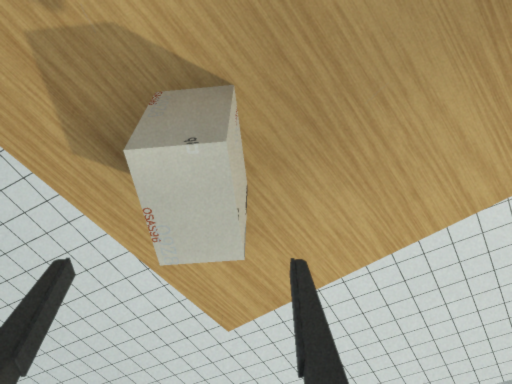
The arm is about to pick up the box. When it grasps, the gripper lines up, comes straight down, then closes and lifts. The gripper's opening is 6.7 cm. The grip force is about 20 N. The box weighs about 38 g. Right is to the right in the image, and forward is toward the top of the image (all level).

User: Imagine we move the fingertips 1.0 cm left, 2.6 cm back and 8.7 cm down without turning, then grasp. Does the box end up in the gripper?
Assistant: Yes

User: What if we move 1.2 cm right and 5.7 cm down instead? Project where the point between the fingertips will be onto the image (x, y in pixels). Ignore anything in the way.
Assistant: (229, 169)

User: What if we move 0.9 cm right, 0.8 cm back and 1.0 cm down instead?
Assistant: (215, 262)

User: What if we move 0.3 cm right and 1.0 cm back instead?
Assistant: (194, 288)
